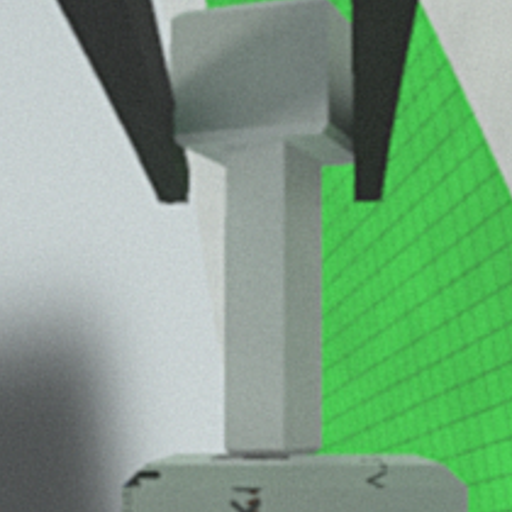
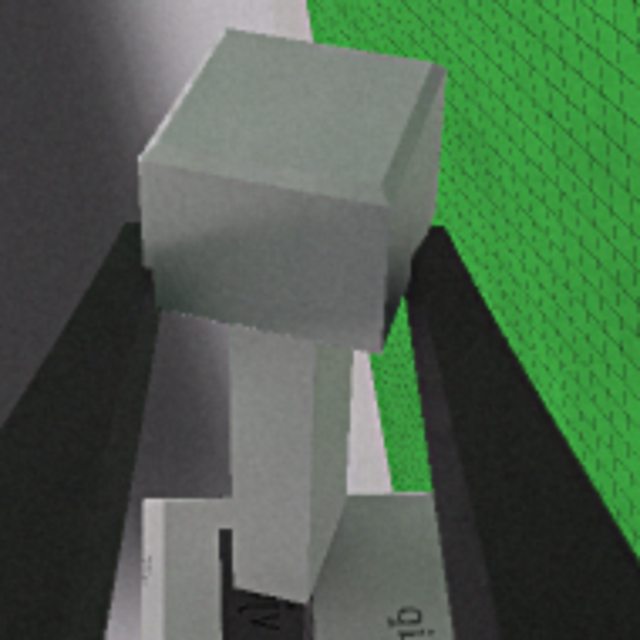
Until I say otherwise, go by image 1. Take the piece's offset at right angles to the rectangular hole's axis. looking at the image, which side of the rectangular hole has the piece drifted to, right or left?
right

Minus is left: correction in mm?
-2.7 mm

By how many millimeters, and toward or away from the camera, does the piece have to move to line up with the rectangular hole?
4.5 mm toward the camera.

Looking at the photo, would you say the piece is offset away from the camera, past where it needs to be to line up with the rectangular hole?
Yes

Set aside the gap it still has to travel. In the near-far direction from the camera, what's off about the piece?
It's too far from the camera.
